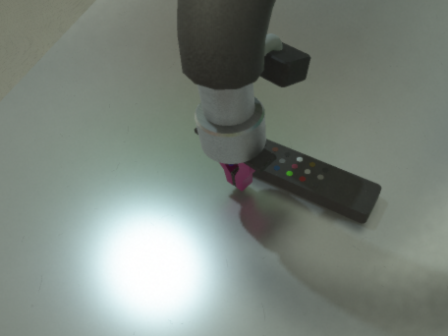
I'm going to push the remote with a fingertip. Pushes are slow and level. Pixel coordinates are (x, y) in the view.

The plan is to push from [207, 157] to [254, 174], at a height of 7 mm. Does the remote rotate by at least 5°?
No
